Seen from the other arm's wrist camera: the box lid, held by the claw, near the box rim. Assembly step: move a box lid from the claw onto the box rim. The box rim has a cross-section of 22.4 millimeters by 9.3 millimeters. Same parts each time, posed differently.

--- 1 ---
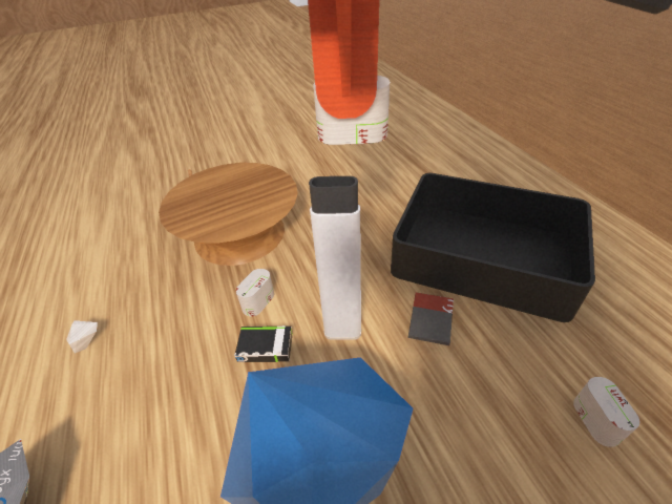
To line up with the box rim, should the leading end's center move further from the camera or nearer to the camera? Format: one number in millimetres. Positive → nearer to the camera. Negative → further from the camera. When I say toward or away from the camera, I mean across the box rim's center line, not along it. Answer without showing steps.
-6.0
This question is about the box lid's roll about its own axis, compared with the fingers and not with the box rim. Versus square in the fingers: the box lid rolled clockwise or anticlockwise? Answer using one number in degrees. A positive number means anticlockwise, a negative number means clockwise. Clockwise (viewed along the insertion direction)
0
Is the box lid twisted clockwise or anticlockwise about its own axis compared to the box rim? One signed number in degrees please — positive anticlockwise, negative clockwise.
1
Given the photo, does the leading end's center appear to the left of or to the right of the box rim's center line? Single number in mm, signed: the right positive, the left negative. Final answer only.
9.1
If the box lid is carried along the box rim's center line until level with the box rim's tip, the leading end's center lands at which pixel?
(353, 188)

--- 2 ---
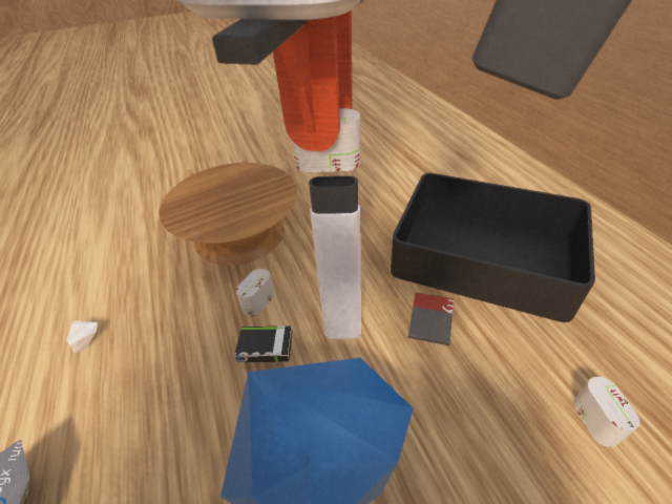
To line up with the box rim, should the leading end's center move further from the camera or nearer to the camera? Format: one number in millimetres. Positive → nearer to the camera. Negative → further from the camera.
-3.5
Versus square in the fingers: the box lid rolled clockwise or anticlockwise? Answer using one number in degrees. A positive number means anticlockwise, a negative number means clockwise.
14
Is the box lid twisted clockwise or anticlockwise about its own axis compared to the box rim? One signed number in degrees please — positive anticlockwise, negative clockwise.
1
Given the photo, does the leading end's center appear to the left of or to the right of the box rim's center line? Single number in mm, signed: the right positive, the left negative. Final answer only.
-1.8
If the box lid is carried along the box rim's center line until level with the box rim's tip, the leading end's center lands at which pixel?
(329, 186)

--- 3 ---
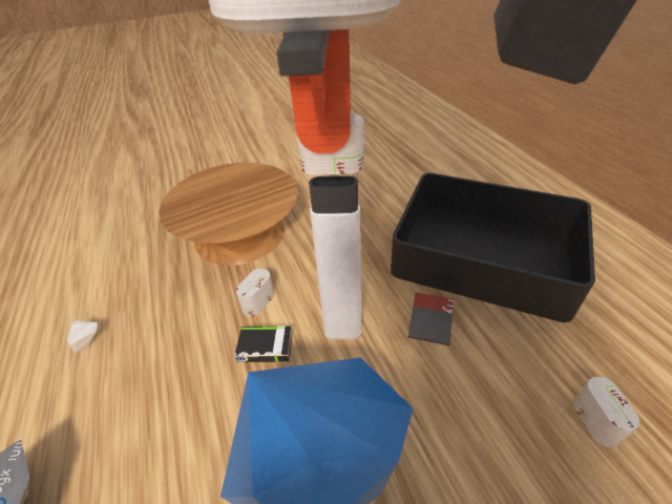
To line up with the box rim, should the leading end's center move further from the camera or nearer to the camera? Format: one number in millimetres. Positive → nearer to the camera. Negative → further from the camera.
0.0
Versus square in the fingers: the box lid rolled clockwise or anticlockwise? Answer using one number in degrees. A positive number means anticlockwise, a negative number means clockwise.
0
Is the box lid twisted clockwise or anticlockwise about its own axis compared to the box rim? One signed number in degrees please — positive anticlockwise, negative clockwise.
0
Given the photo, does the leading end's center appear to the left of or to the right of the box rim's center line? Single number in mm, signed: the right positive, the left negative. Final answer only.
0.0
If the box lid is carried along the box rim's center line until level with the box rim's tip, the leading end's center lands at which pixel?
(333, 181)
